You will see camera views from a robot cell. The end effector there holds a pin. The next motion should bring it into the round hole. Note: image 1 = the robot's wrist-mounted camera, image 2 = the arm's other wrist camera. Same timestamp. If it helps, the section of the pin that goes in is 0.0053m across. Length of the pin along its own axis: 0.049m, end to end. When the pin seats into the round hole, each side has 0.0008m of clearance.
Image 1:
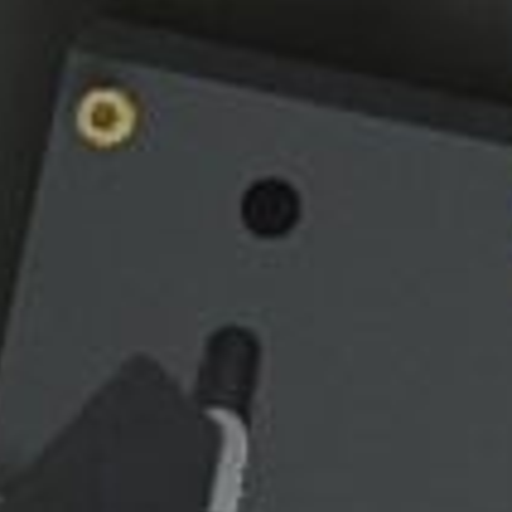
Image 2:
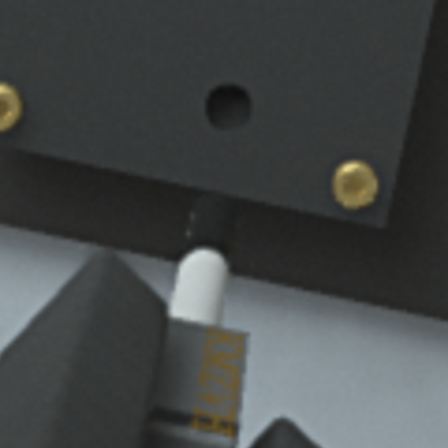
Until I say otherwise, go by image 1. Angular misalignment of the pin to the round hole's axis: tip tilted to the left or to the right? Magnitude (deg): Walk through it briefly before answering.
Tip at [232, 354]
10 mm back along its center line: [220, 412]
If it were straight, that would be at [220, 411]
The difference has a component of 0.4 px to the right
At about 11.98 px/mm, that's 0.4 / 11.98 = 0.0 mm
Its tail end leans asin(0.0 / 10) = 0° that way
Final answer: 0 degrees
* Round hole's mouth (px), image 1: [270, 208]
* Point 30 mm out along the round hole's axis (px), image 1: [243, 336]
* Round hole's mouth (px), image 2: [228, 107]
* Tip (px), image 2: [214, 213]
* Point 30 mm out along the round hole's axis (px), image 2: [212, 199]
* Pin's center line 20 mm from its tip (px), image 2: [199, 302]
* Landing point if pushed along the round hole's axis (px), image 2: [233, 107]
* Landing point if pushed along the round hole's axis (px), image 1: [265, 207]
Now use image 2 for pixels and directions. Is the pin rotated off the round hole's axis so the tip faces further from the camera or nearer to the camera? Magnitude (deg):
0 degrees
